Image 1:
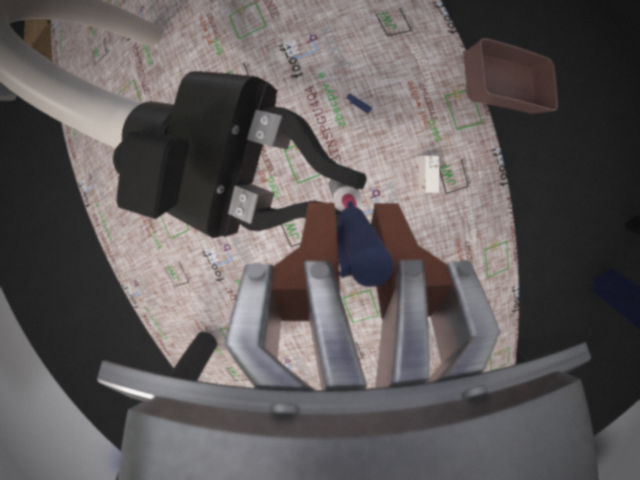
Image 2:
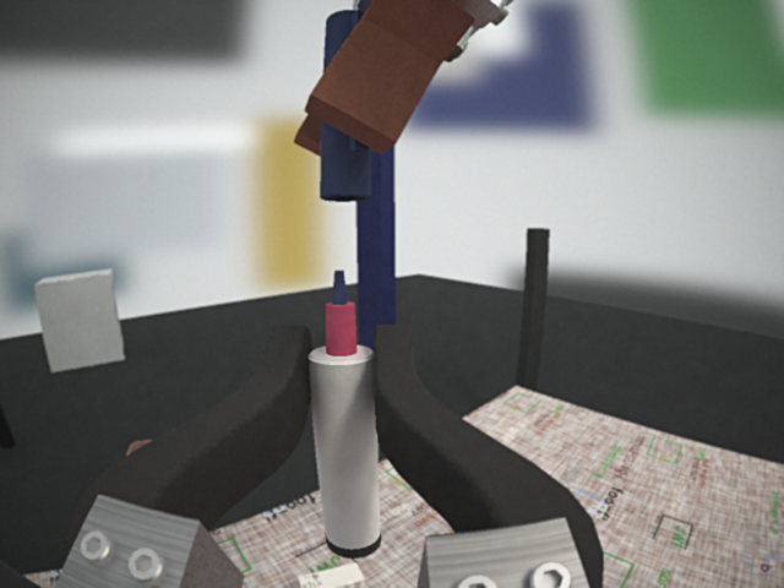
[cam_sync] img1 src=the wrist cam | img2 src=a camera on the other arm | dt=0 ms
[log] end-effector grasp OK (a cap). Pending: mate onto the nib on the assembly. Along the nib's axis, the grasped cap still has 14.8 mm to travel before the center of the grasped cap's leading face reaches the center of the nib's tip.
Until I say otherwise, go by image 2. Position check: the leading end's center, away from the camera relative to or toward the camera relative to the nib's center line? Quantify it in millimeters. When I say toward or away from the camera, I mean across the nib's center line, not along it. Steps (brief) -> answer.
Image 2: leading end at (345, 198), nib at (339, 270)
Image 1: leading end at (351, 219), nib at (352, 207)
Let g be the gap along the axis, d the offset away from image 2's camera, and s the offset to the right in image 2
s ≈ 1.4 mm
In image 2 it looks 14.7 mm out along the axis: 1.0 g + 0.05 d = 14.7
In image 1 it looks -2.1 mm across the axis (right is positive): 0.76 d - 0.65 s = -2.1
Solving: g = 14.8 mm, d = -1.6 mm
So: 1.6 mm toward
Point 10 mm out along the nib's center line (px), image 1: (355, 213)
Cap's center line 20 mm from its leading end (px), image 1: (359, 236)
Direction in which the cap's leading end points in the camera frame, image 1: [0.01, -0.34, 0.94]
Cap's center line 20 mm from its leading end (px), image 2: (346, 108)
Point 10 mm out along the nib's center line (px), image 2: (338, 222)
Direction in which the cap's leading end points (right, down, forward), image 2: [0.01, 0.99, 0.10]
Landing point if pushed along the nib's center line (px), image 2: (346, 270)
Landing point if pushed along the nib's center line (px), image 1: (347, 210)
